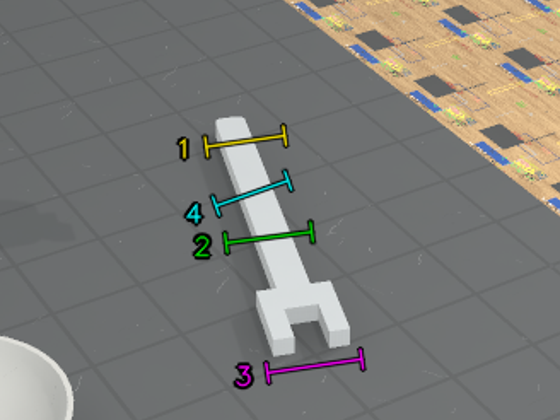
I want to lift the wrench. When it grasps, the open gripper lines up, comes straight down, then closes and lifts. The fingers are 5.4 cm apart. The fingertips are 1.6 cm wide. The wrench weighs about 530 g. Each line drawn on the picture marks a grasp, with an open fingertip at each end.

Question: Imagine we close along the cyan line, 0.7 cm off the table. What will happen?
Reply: It swings in the fingers, since they grip too far from its center of mass.
